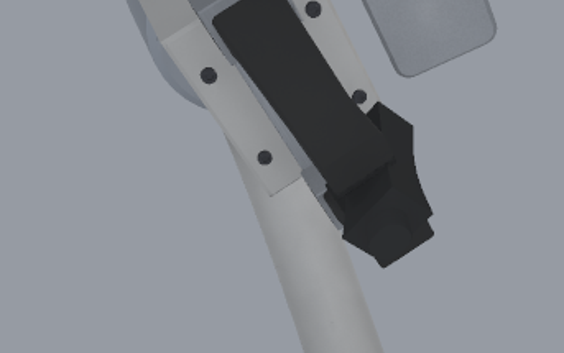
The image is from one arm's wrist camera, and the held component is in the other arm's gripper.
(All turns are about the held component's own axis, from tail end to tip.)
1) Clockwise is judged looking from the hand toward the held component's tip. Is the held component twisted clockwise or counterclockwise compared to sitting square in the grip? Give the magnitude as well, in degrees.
27 degrees clockwise

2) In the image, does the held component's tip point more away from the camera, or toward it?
Toward

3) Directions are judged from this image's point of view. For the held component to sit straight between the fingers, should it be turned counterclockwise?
No

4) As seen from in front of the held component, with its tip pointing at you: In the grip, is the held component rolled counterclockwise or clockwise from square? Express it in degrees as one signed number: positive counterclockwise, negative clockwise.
27
